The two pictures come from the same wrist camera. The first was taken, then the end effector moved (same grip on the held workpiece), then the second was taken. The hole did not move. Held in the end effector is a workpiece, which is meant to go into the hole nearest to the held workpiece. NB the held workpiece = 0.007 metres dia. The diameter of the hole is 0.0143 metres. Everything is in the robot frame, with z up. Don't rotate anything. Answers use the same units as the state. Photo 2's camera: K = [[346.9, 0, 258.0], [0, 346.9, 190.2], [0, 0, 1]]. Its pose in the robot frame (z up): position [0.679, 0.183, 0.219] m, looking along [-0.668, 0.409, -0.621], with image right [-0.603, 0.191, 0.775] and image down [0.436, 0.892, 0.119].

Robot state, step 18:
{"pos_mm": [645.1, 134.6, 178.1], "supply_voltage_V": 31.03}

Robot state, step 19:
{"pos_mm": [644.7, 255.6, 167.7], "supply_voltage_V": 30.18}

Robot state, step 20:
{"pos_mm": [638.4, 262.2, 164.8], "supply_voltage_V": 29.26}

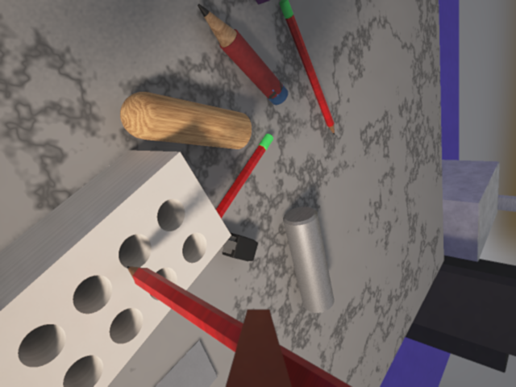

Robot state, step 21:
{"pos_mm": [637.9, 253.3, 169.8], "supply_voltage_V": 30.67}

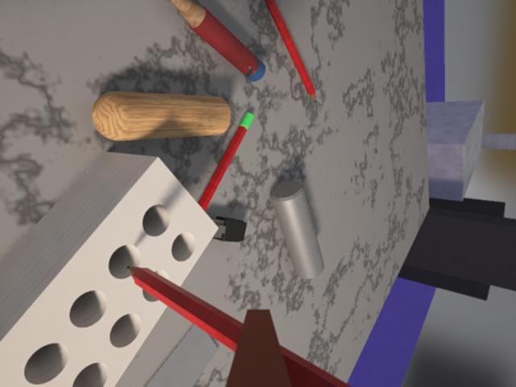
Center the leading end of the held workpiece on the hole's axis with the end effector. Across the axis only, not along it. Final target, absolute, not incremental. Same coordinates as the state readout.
[635.9, 253.8, 169.8]
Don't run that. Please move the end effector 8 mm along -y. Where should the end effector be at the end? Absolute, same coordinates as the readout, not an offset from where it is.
[637.9, 245.3, 169.8]
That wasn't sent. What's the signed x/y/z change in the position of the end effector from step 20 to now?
[-0.5, -8.9, 5.0]
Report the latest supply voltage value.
30.67 V
